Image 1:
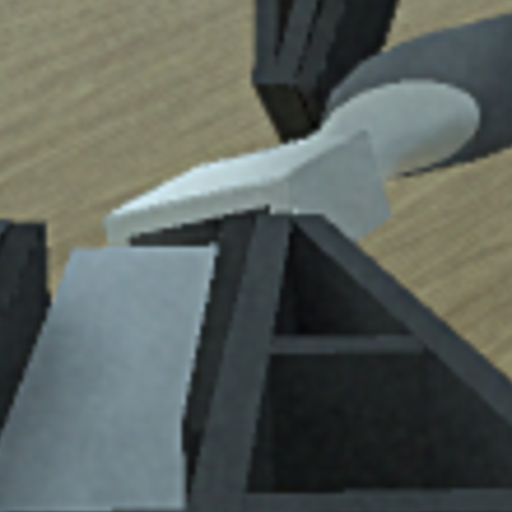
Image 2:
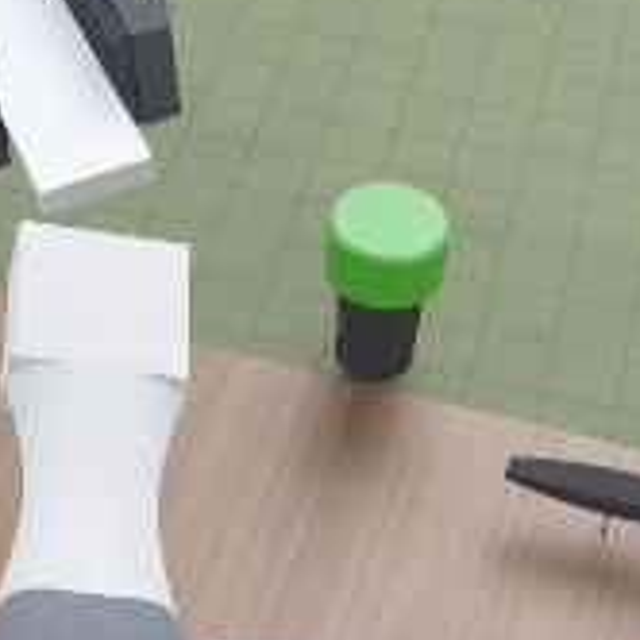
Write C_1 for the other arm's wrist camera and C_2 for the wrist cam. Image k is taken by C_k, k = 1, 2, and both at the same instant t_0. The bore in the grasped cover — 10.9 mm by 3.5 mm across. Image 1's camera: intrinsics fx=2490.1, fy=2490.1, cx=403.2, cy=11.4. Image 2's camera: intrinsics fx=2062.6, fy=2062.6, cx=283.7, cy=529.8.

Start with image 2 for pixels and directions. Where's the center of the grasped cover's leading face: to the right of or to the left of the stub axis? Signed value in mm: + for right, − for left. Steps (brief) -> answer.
Leading end at x=99, y=258, stub at x=98, y=185
Gap along the axis ≈ 7.3 mm
Pushed straight on, it lands at x=71, y=204
Its miss has a component of 32.9 px left
Scale that way ≈ 11.63 px/mm
Offset = 32.9 / 11.63 = 2.8 mm
So: -2.8
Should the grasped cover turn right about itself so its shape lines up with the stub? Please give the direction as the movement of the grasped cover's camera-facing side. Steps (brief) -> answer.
Across its leading end, its midline runs from x=14, y=246 to x=182, y=271
Matched to the stub, that would run from x=14, y=263 to x=184, y=254
So it's rolled about 16° right
So: No
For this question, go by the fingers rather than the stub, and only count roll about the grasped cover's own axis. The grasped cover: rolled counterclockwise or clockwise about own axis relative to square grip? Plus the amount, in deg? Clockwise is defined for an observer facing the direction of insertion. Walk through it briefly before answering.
Across its leading end, its midline runs from x=14, y=246 to x=182, y=271
Square in the fingers, that would run from x=14, y=261 to x=184, y=255
So it's rolled about 15° clockwise
So: 15 degrees clockwise
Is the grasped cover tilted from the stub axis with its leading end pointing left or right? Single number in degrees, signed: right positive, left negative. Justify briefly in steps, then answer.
Leading end at x=99, y=258
30 mm back along its center line: x=88, y=550
If it were straight, that would be at x=231, y=512
The difference has a component of 143.6 px left
At about 13.26 px/mm, that's 143.6 / 13.26 = 10.8 mm
Its tail end leans asin(10.8 / 30) = 21° that way, so its leading end points right
So: 21
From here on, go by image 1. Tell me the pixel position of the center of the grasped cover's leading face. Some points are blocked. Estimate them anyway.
x=204, y=246
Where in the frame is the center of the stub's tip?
x=153, y=266
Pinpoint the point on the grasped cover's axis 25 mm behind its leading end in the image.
x=345, y=160
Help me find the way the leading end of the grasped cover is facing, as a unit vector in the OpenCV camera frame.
[-0.35, 0.17, -0.92]
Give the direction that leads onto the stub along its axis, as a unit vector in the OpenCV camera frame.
[0.01, 0.22, -0.98]
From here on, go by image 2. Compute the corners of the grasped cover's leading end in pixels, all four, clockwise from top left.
x=19, y=217, x=191, y=243, x=175, y=297, x=9, y=274
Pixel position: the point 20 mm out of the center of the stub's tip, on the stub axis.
x=181, y=339
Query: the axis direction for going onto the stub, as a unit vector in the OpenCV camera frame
[-0.38, -0.72, 0.58]
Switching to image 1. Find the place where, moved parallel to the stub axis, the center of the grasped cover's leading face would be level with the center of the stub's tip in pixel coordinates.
x=196, y=281
